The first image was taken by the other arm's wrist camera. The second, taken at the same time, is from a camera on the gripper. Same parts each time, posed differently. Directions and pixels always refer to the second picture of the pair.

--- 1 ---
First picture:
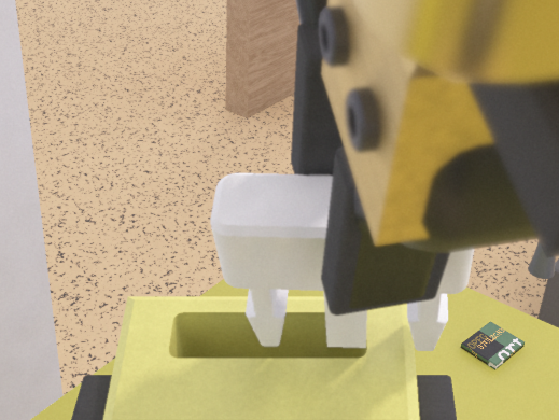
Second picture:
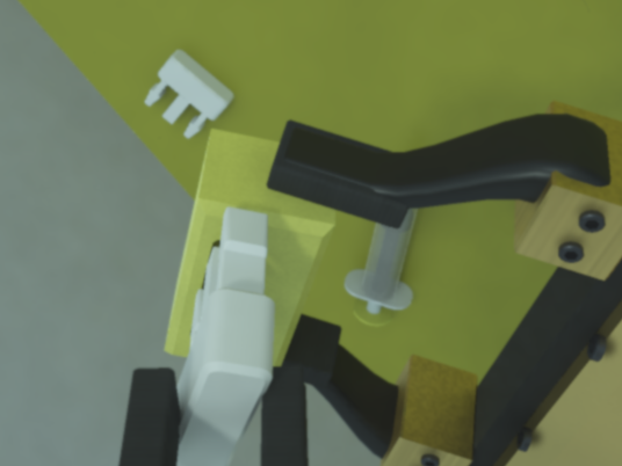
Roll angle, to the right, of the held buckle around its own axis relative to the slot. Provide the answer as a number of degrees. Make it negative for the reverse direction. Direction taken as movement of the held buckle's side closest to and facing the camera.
+3
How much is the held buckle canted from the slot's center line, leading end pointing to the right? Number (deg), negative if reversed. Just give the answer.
-2
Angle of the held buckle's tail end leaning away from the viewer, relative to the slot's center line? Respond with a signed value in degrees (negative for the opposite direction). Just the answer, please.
+2
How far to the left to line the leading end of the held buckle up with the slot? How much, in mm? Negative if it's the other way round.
+0.6
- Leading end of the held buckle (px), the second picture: (230, 258)
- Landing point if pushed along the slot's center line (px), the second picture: (231, 253)

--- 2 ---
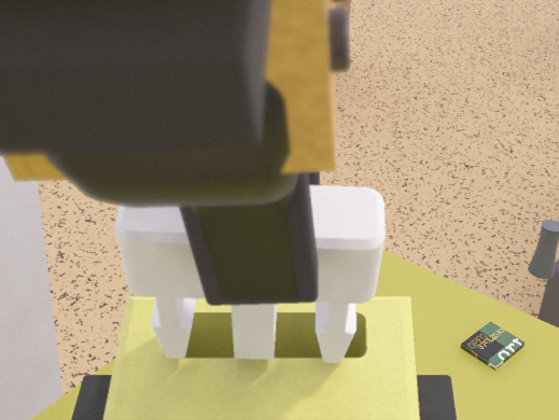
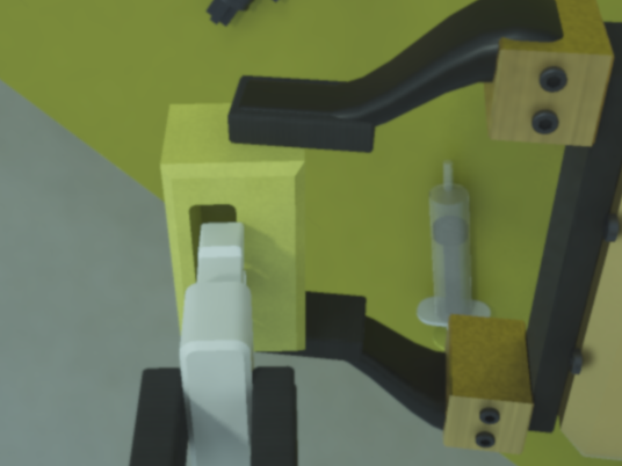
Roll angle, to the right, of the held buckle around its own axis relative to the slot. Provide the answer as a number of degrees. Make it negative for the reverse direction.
0
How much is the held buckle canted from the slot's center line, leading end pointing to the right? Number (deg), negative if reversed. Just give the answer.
0
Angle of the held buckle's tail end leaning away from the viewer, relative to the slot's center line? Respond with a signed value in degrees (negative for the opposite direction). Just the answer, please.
-3
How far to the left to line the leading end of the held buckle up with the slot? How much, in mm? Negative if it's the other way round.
+1.8
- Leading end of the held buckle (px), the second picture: (226, 281)
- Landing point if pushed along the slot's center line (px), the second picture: (226, 277)
